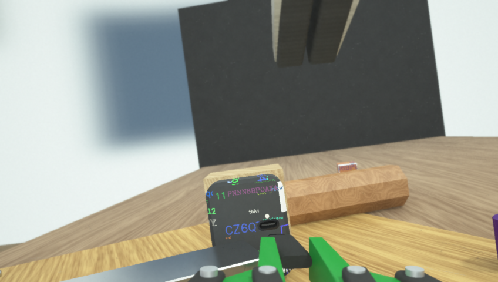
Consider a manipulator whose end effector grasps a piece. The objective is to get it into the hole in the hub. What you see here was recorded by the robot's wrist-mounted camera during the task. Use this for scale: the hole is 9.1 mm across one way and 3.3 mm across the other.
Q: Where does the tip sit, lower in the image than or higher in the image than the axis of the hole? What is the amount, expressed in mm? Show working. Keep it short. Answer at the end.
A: Tip at (276, 236), hole at (268, 224)
Gap along the axis ≈ 14.1 mm
Pushed straight in, it lands at (274, 228)
Its miss has a component of 4.0 px down in the image
Scale that way ≈ 2.01 px/mm
Offset = 4.0 / 2.01 = 2.0 mm
Answer: 2.0 mm lower
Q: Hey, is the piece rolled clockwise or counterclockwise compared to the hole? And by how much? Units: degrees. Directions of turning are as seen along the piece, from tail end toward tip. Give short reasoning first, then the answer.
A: Across its tip, its midline runs from (268, 236) to (285, 236)
Matched to the hole, that would run from (268, 238) to (285, 235)
So it's rolled about 8° clockwise
Answer: 8° clockwise
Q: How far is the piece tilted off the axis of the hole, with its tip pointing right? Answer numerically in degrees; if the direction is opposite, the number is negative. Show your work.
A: Tip at (276, 236)
30 mm back along its center line: (291, 255)
If it were straight, that would be at (282, 258)
The difference has a component of 9.5 px right
At about 2.66 px/mm, that's 9.5 / 2.66 = 3.6 mm
Its tail end leans asin(3.6 / 30) = 7° that way, so its tip points left
Answer: -7
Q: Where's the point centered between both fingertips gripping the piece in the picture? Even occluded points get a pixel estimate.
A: (291, 258)
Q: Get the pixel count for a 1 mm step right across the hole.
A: 2.0
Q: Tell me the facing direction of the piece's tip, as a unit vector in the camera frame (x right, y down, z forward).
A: [-0.11, 0.02, 0.99]
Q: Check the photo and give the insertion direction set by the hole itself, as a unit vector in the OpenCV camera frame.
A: [0.01, -0.01, 1.00]
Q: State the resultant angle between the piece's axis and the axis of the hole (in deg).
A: 7
